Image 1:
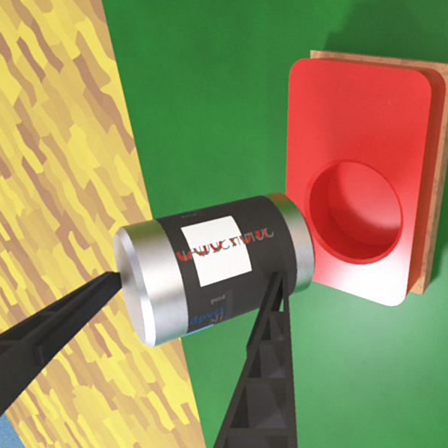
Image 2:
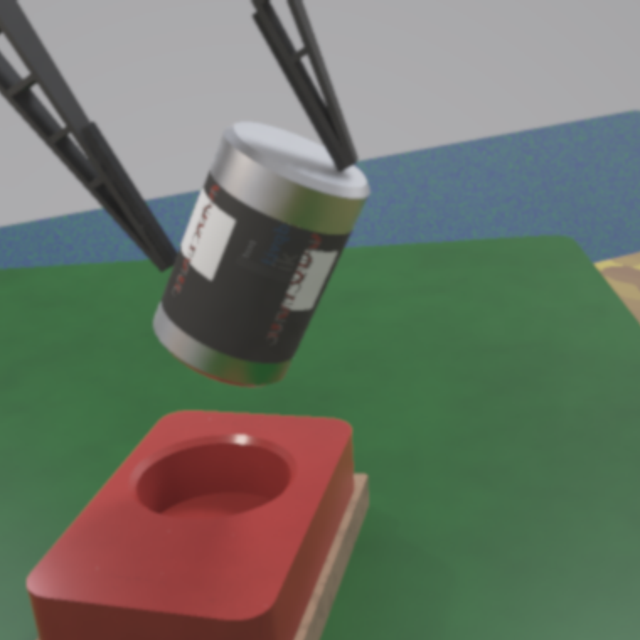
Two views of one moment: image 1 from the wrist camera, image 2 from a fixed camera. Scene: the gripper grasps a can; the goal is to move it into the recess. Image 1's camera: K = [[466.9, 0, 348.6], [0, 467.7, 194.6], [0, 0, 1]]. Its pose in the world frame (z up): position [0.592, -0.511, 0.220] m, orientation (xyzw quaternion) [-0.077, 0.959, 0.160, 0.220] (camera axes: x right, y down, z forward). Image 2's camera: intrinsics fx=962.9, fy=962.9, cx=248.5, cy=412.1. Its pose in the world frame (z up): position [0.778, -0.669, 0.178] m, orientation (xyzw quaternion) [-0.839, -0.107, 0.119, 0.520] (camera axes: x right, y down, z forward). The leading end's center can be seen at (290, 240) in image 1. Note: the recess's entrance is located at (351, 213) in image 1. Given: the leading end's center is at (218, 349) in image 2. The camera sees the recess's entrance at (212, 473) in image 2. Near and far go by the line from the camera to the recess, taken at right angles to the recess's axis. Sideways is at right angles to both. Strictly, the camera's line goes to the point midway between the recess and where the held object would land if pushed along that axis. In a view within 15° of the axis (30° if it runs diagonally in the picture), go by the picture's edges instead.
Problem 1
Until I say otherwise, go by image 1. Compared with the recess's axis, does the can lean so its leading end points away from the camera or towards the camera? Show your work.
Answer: If it were straight, the can would be seen about 41° from end-on
It's seen about 64° from end-on
Its rear end leans 64 - 41 = 23° away from the camera, so its leading end points towards the camera
=> Towards
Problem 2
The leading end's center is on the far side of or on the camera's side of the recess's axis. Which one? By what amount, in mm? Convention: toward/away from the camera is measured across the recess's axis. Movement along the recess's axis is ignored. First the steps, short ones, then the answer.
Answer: Image 1: leading end at (290, 240), recess at (351, 213)
Image 2: leading end at (218, 349), recess at (212, 473)
Let g be the gap along the axis, d the offset away from image 1's camera, and s the offset downward in image 1
s ≈ -4.6 mm
In image 1 it looks 26.2 mm out along the axis: 0.54 g + 0.84 d + 0.02 s = 26.2
In image 2 it looks 35.1 mm out along the axis: 0.88 g + 0.17 d + 0.45 s = 35.1
Solving: g = 41.3 mm, d = 4.7 mm
=> Far side, 4.7 mm
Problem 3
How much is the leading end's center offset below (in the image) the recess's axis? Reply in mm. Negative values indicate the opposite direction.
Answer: -4.6
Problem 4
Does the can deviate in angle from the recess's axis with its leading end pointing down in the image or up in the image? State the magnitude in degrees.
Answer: Down, 15°
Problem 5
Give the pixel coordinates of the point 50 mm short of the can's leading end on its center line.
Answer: (162, 278)
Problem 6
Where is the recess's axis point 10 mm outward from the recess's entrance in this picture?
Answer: (341, 220)
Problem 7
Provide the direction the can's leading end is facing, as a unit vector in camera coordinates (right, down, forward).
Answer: [0.80, -0.20, 0.56]
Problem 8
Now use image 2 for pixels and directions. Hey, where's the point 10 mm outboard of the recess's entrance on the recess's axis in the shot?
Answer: (209, 445)
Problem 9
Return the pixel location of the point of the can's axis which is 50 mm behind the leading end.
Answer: (284, 191)
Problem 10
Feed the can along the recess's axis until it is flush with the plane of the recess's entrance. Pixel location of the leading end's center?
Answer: (232, 475)
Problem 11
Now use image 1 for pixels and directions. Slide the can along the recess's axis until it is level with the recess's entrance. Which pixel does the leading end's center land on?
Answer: (338, 209)
